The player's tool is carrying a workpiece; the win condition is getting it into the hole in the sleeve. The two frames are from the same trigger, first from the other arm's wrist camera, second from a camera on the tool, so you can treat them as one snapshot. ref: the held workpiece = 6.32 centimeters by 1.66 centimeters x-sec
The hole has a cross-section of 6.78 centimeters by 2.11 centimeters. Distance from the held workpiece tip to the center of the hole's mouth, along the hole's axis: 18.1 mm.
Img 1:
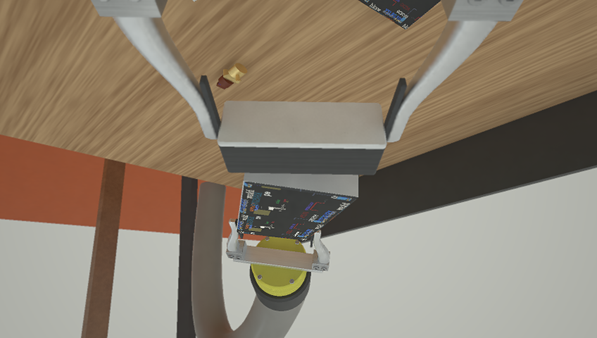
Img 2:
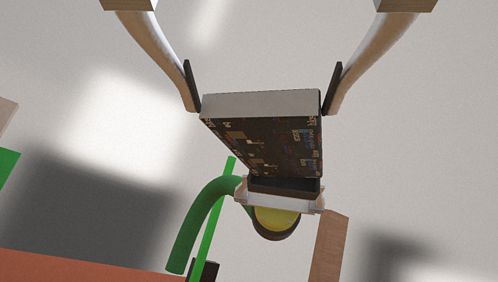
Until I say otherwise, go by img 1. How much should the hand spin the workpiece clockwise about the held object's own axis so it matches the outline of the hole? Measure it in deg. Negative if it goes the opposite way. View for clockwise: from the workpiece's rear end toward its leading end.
+2

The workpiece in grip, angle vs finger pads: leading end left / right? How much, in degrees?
Right, 13 degrees

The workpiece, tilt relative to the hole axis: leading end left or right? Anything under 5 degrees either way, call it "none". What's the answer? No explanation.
Right

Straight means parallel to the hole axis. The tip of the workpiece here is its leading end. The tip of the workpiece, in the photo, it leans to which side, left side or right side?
right

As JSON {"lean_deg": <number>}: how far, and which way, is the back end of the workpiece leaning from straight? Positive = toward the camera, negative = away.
{"lean_deg": -8}

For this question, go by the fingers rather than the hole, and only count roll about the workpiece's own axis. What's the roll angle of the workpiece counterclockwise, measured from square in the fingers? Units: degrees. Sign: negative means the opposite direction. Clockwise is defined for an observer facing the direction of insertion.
-3

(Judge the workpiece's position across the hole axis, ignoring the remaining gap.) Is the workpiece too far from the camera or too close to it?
Too close to the camera, by 3.1 mm.

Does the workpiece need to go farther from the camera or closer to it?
Farther from the camera, by 3.1 mm.
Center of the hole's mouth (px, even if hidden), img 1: [301, 152]
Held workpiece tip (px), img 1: [304, 176]
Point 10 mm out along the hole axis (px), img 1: [301, 163]
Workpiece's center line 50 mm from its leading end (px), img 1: [288, 202]
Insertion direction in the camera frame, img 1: [0.00, -0.53, -0.85]
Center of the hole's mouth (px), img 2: [284, 177]
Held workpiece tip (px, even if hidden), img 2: [287, 168]
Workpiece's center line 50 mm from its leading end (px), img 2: [279, 151]
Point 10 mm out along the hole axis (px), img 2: [284, 174]
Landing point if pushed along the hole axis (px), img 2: [285, 175]
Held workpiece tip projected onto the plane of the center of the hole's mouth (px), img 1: [304, 158]

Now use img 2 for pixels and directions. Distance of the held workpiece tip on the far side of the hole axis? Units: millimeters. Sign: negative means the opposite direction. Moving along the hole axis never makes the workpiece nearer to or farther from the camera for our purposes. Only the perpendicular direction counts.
+3.3

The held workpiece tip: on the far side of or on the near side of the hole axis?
Far side
